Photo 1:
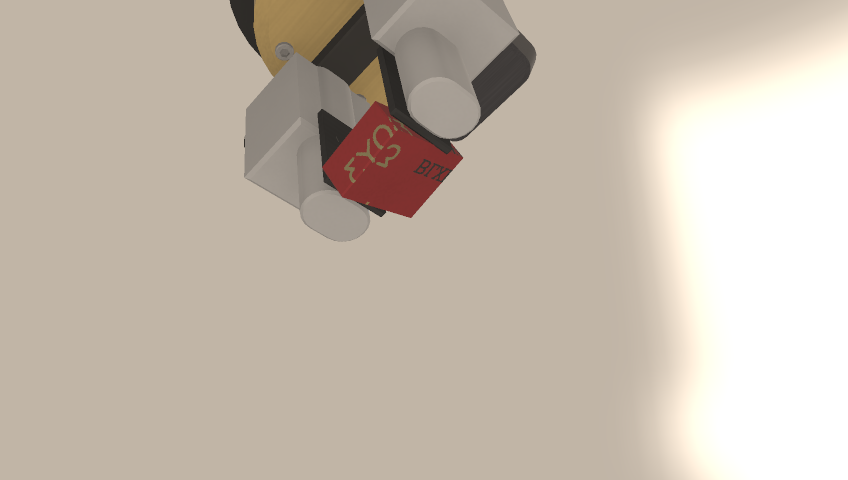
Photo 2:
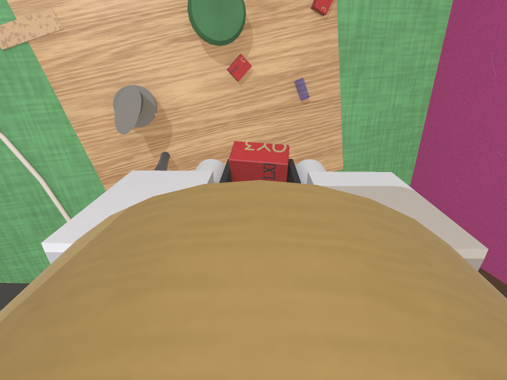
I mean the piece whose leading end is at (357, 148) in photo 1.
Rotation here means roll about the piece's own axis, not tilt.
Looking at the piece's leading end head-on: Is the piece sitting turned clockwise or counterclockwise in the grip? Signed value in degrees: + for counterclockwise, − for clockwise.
7
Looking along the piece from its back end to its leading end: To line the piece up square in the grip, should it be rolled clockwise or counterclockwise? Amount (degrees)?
Counterclockwise, 7 degrees
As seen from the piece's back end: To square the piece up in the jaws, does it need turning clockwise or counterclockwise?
Counterclockwise
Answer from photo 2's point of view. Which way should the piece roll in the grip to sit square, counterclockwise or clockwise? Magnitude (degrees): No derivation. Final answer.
Counterclockwise, 7 degrees
